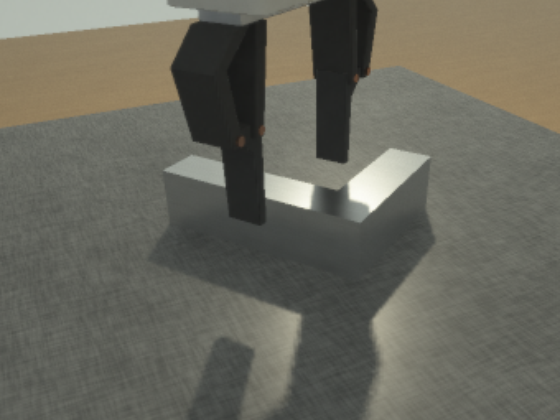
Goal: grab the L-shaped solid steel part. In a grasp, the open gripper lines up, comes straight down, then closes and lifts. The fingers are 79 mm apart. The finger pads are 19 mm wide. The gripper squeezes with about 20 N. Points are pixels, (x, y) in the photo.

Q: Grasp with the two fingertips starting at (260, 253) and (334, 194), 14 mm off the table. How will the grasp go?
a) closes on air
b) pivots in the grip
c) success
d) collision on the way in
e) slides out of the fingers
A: c
